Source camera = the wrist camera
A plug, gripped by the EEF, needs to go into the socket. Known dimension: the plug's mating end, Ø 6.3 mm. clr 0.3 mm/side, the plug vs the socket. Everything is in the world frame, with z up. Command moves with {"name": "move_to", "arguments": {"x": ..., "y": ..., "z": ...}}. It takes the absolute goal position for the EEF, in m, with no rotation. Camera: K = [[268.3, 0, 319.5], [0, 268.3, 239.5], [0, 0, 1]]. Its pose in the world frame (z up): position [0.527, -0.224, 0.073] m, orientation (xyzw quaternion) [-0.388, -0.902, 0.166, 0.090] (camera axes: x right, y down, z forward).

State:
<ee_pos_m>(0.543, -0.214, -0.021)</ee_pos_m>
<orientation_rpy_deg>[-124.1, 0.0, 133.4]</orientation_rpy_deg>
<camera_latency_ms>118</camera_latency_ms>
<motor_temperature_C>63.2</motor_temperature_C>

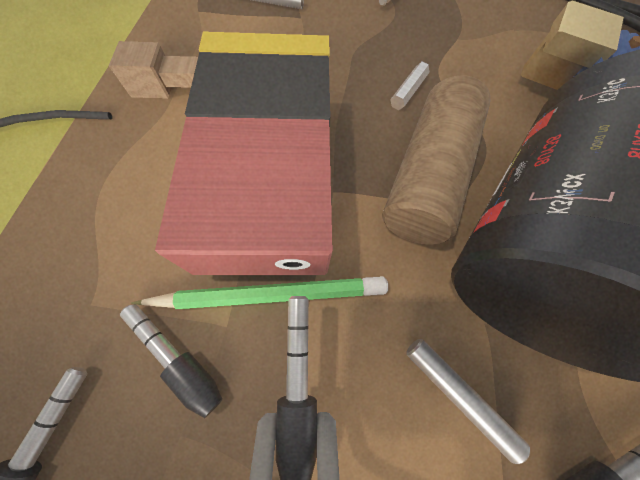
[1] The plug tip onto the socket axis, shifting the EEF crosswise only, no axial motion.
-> {"name": "move_to", "arguments": {"x": 0.545, "y": -0.216, "z": -0.024}}
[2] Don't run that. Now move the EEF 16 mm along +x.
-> {"name": "move_to", "arguments": {"x": 0.559, "y": -0.214, "z": -0.021}}
